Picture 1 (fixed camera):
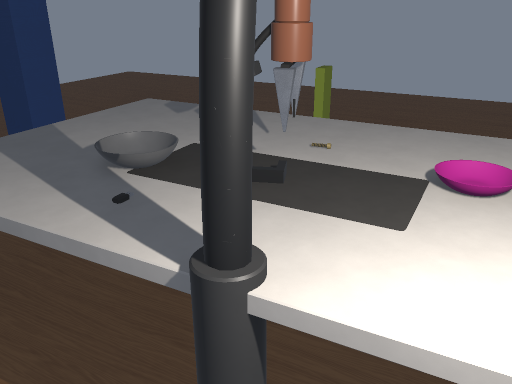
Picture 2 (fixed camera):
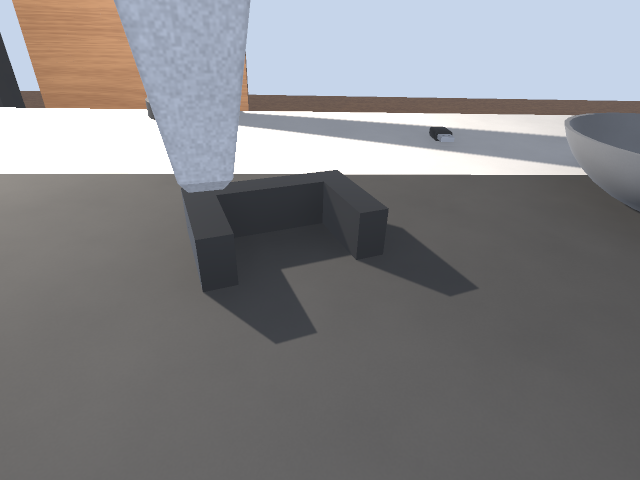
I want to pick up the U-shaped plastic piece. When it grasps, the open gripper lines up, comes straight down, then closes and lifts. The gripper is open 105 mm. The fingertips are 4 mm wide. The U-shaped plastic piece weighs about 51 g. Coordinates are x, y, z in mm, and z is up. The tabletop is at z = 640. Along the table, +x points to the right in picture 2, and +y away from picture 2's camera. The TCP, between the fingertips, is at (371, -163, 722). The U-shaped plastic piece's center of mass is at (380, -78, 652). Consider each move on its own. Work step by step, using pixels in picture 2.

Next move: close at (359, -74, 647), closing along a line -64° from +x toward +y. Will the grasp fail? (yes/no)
Open fingertips: (213, 184) and (269, 273)
Their height above the table: 7 mm
Way in: clear.
The fingers overlap it by 17 mm from their tips.
Width at the pads: 14 mm
Once gripped, the pads press on it head-on.
Weight: about 51 g
Center of mass: (277, 215), 22 mm horizontally from the middle of where it's gripped
The pads can hold that.
Answer: no

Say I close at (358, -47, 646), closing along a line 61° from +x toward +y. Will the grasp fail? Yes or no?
Open fingertips: (172, 238) and (293, 173)
Their height above the table: 6 mm
Way in: clear.
The fingers overlap it by 18 mm from their tips.
They meet a corner or a slope.
That's too steep for friction to hold.
Answer: Yes

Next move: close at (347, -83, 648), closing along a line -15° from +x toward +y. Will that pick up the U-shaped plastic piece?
Open fingertips: (116, 211) and (312, 242)
Their height above the table: 8 mm
Way in: clear.
The fingers overlap it by 16 mm from their tips.
Width at the pads: 22 mm
Once gripped, the pads press on it about 20° from head-on.
Weight: about 51 g
Center of mass: (277, 215), 34 mm horizontally from the middle of where it's gripped
The pads can hold that.
Answer: Yes.

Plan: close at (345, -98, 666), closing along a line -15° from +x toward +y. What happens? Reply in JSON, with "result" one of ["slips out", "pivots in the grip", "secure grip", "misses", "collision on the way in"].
Open fingertips: (86, 188) and (305, 220)
Their height above the table: 26 mm
Way in: clear.
Between the pads: nothing. They close 2 mm short of it.
Answer: {"result": "misses"}

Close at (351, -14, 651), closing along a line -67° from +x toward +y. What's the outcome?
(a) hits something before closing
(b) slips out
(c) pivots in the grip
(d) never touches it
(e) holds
Open fingertips: (225, 149) and (262, 203)
Their height above the table: 11 mm
Way in: a finger hits the U-shaped plastic piece at (265, 181).
Answer: a
